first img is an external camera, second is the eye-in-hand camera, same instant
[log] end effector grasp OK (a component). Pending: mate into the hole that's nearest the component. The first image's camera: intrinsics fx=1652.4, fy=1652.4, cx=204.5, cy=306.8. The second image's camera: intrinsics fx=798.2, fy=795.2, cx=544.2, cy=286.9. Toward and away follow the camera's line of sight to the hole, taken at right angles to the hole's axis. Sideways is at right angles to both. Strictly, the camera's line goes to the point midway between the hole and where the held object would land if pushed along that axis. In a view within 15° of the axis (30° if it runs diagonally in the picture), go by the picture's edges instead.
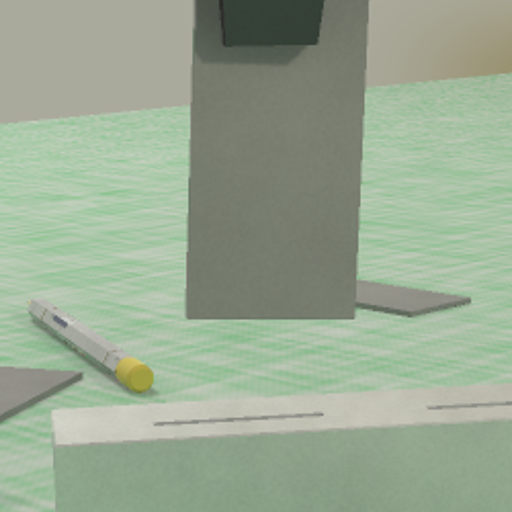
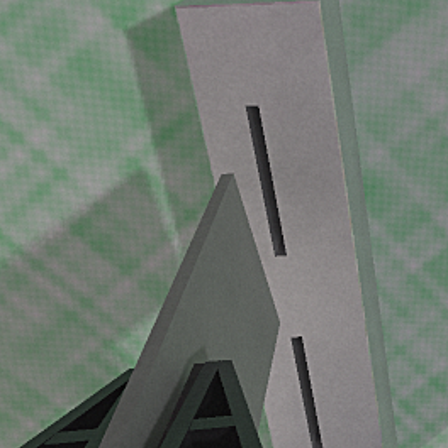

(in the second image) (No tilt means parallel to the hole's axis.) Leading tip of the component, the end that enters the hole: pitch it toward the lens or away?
Away
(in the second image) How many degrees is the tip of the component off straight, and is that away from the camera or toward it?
2°, toward the camera
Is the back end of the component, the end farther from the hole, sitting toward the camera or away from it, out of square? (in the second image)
Away from it
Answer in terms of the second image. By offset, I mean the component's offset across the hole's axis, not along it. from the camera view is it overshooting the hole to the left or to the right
to the right
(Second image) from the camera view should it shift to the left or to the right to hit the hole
to the left
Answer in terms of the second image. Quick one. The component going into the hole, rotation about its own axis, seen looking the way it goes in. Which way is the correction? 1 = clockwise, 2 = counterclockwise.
1
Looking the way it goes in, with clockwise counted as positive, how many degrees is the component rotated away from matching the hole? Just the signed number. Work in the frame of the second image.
-4
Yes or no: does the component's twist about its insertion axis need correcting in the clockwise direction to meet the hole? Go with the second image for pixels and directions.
Yes
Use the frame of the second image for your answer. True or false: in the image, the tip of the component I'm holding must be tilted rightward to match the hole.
True
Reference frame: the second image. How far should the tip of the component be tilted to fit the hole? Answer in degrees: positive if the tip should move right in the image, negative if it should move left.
+3°
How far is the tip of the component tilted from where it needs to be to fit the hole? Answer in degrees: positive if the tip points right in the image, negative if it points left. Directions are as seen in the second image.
-3°
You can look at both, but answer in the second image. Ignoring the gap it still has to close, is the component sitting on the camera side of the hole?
No
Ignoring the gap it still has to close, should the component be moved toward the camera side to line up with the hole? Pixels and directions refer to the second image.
Yes
